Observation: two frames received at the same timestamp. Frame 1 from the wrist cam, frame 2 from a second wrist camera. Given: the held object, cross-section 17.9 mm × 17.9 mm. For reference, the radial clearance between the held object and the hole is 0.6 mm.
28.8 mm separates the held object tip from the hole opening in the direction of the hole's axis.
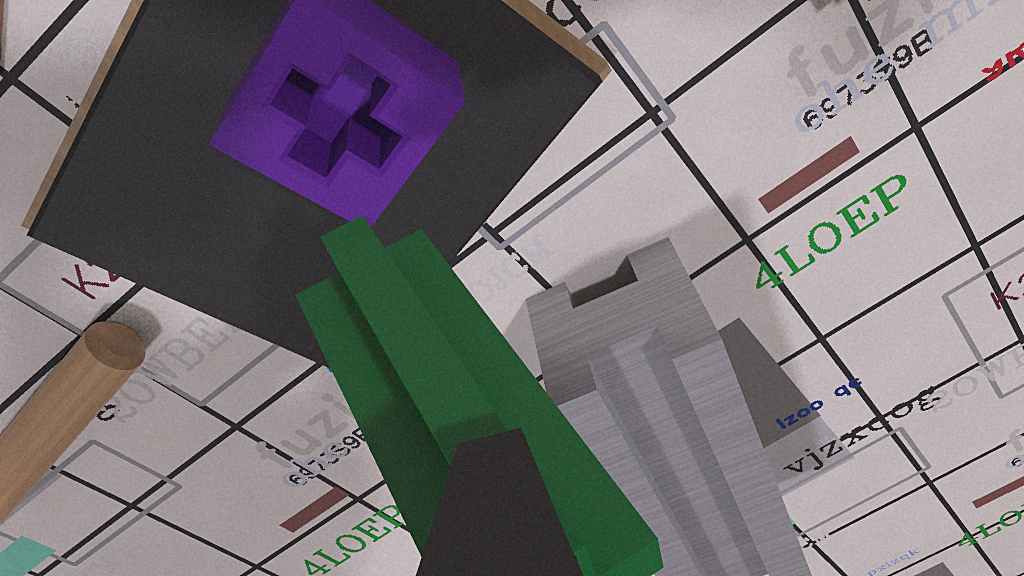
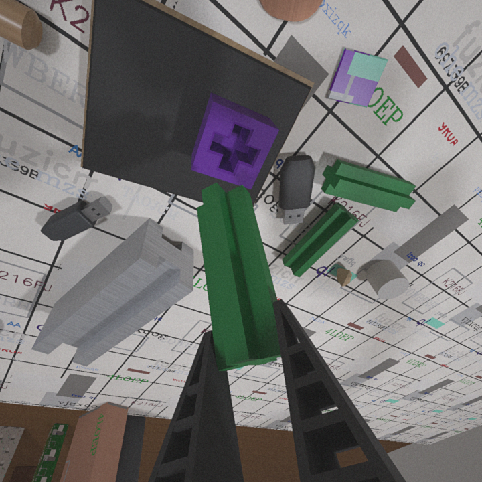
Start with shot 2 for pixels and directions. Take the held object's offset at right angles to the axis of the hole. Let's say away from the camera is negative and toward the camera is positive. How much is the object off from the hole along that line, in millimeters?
-5.1 mm
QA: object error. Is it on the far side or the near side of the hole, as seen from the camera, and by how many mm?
Far side, 5.1 mm
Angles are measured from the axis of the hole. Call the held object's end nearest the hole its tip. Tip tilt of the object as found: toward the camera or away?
As found, the tip is tilted 21° toward the camera.
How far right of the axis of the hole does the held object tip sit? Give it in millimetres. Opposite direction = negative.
-8.1
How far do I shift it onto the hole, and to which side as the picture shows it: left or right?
8.1 mm to the right
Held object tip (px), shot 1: (367, 276)
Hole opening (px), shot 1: (337, 123)
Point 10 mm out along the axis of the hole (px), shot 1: (333, 153)
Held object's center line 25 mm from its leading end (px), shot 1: (445, 403)
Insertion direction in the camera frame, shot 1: [-0.12, -0.59, 0.80]
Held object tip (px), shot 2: (223, 200)
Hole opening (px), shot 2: (234, 150)
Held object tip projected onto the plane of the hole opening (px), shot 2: (217, 166)
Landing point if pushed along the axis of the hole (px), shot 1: (372, 171)
